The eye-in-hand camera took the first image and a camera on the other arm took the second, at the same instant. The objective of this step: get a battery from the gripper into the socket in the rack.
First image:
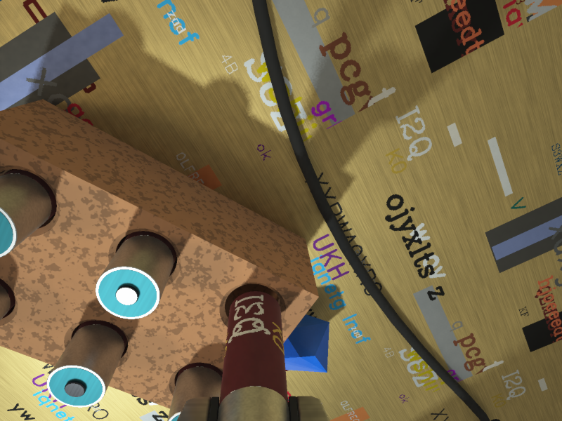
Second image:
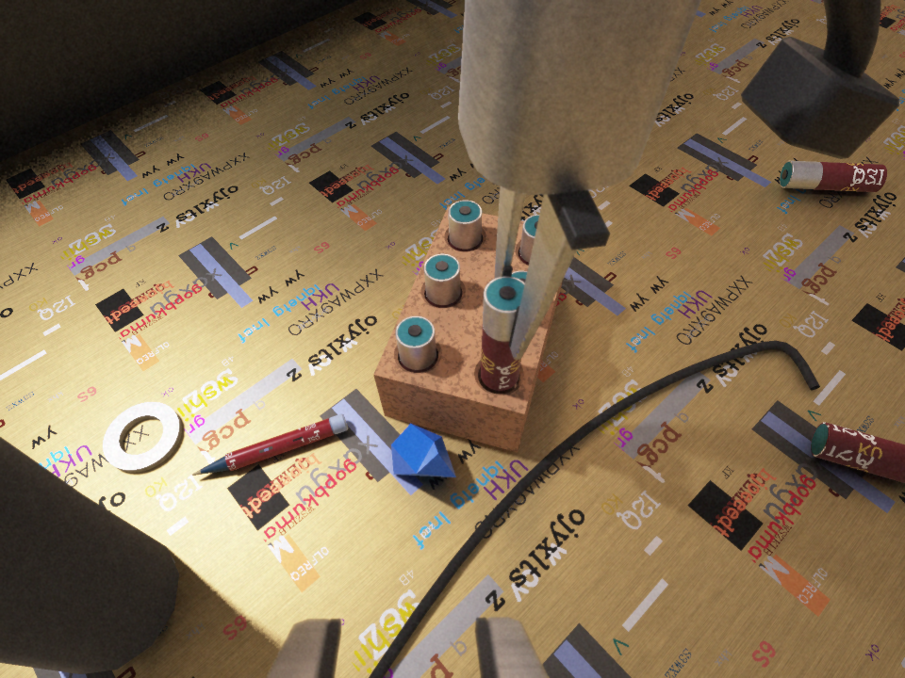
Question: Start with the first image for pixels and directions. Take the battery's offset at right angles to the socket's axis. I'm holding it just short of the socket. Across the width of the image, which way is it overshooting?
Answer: To the right.

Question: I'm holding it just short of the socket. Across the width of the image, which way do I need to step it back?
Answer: To the left.
